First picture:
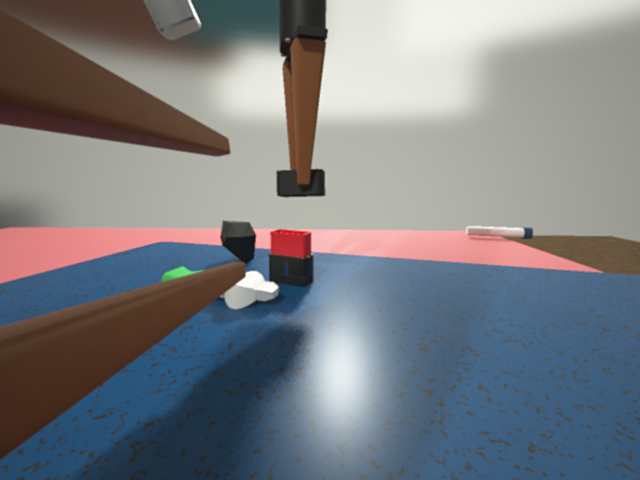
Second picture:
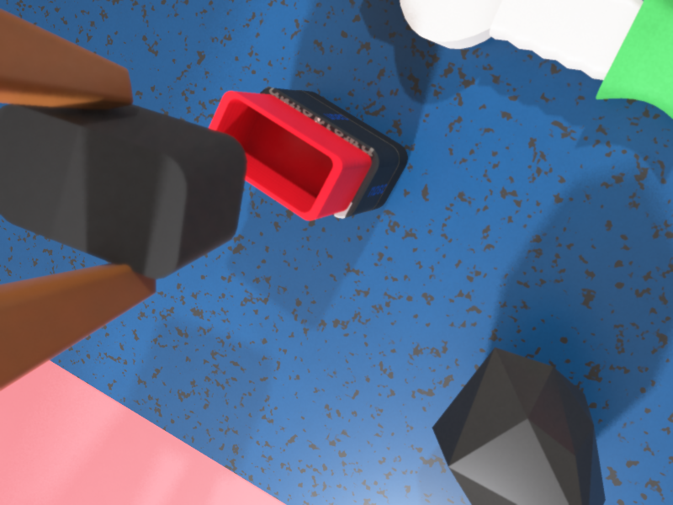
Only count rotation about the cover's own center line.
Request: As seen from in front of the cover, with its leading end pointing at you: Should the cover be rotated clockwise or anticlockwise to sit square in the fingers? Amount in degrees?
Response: clockwise, 23°

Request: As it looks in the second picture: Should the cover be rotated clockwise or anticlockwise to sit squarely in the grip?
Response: anticlockwise
